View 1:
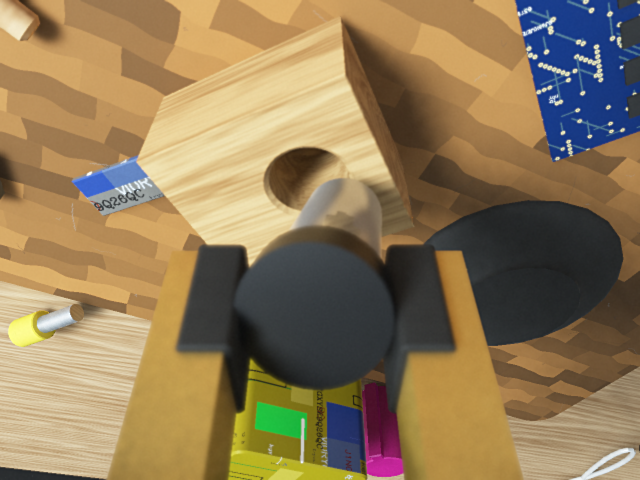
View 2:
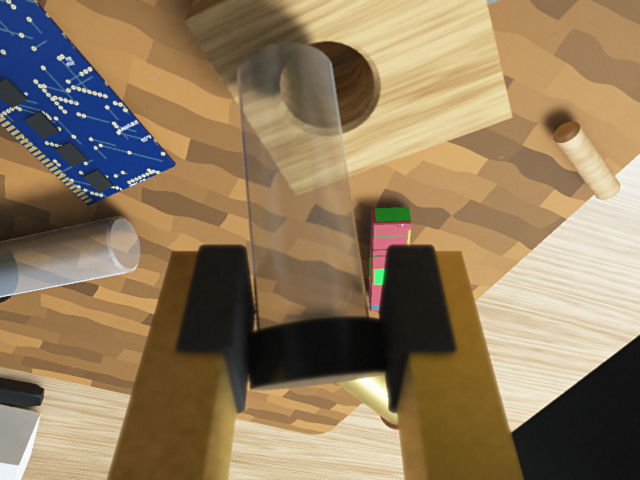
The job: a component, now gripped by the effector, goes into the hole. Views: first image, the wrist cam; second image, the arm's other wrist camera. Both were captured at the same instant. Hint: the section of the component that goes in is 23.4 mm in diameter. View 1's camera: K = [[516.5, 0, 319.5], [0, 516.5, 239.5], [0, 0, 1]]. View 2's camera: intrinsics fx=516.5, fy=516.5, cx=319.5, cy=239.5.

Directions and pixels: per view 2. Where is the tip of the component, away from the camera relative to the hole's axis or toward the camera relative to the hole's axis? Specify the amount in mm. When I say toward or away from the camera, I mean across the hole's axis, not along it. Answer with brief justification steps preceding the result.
View 2: tip at (284, 71), hole at (327, 90)
View 1: tip at (343, 214), hole at (309, 184)
Let g be the gap along the axis, d the offset away from view 2's camera, and s the offset to the right in view 2
s ≈ -11.0 mm
In view 2 it looks -4.7 mm out along the axis: 0.47 g + 0.88 d + 0.07 s = -4.7
In view 1 it looks 9.0 mm out along the axis: 0.62 g - 0.78 d - 0.02 s = 9.0
Solving: g = 5.1 mm, d = -7.2 mm
Final answer: 7.2 mm toward

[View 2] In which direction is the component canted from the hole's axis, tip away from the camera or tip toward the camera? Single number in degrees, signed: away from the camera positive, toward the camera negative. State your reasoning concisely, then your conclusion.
If it were straight, the component would be seen about 27° from end-on
It's seen about 54° from end-on
Its back end leans 54 - 27 = 27° away from the camera, so its tip points toward the camera
Final answer: -27

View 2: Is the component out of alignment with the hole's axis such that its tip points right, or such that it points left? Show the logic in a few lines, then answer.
Tip at (284, 71)
50 mm back along its center line: (306, 267)
If it were straight, that would be at (270, 204)
The difference has a component of 36.7 px right
At about 5.1 px/mm, that's 36.7 / 5.1 = 7.2 mm
Its back end leans asin(7.2 / 50) = 8° that way, so its tip points left
Final answer: Left

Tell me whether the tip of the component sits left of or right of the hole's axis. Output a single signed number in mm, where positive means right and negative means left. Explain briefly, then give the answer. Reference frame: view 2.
Tip at (284, 71), hole at (327, 90)
Gap along the axis ≈ 5.1 mm
Pushed straight in, it lands at (285, 62)
Its miss has a component of 42.8 px left
Scale that way ≈ 3.88 px/mm
Offset = 42.8 / 3.88 = 11.0 mm
Final answer: -11.0
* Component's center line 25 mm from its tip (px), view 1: (336, 237)
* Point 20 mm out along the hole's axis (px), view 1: (308, 229)
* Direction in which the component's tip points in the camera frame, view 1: [0.12, -0.29, 0.95]
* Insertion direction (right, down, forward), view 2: [0.00, -0.70, 0.71]
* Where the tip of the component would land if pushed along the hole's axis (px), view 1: (343, 203)

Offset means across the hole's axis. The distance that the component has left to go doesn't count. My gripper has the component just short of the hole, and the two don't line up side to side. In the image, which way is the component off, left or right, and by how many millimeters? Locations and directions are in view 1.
Right, 10.4 mm

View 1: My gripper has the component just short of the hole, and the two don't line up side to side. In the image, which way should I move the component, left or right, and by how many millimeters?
Left, 10.4 mm

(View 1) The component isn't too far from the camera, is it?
Yes, it is.

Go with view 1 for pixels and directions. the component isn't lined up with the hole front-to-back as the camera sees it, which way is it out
back, away from the camera

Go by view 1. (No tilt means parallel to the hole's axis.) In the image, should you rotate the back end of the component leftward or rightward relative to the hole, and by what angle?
Rightward, 6°

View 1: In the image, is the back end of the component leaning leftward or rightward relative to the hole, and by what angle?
Leftward, 6°
